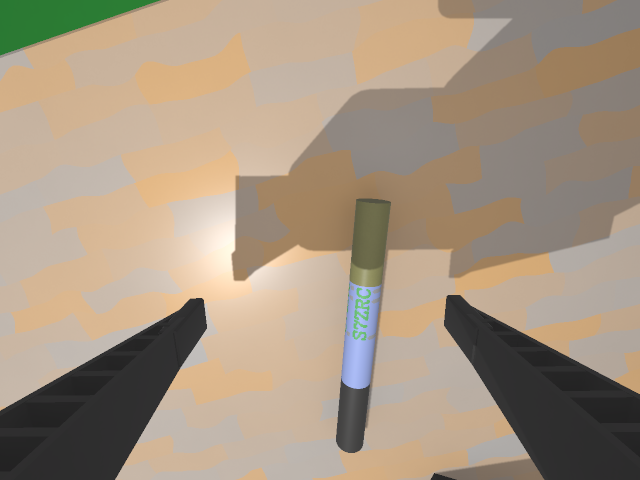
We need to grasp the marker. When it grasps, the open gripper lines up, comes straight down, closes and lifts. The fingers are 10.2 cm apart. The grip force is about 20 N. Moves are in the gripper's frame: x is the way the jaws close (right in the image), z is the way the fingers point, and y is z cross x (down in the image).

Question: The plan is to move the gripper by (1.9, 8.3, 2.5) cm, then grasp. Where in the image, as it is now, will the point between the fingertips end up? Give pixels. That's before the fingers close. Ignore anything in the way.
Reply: (358, 422)

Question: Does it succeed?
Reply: Yes.

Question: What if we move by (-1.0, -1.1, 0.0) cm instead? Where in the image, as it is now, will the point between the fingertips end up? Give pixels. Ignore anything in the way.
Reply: (300, 288)

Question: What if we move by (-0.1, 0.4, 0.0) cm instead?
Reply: (323, 320)

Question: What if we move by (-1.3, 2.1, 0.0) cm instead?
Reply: (295, 355)
